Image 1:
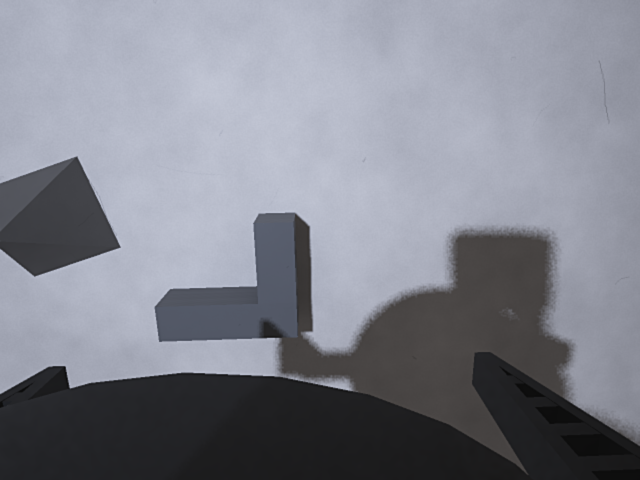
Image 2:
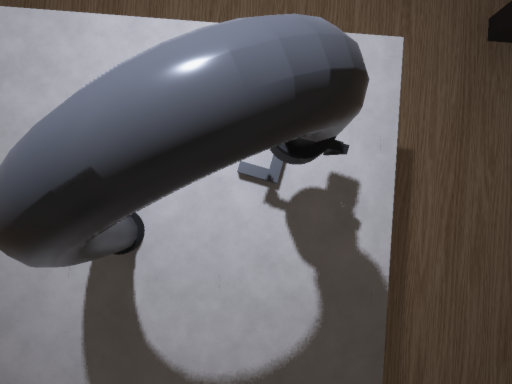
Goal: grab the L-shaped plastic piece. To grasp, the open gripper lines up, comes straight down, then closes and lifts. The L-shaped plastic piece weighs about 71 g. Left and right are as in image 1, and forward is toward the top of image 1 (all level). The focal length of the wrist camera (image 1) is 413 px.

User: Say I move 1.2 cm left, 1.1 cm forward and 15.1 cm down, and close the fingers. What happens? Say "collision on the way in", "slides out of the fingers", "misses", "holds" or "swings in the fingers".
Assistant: holds

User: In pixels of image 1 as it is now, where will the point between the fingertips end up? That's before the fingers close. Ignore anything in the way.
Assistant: (271, 216)

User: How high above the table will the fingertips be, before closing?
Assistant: 0.3 cm

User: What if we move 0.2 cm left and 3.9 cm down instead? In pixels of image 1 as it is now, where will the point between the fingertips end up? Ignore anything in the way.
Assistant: (277, 311)

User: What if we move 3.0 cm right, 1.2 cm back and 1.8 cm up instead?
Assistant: (402, 466)

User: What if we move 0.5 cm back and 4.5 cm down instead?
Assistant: (283, 317)

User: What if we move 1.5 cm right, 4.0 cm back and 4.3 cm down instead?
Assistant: (324, 404)

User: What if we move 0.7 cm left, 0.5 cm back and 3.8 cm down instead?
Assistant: (261, 324)

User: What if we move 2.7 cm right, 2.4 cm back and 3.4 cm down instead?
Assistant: (360, 380)

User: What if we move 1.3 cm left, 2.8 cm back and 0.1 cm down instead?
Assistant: (228, 464)

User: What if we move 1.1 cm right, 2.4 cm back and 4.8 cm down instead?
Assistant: (314, 358)
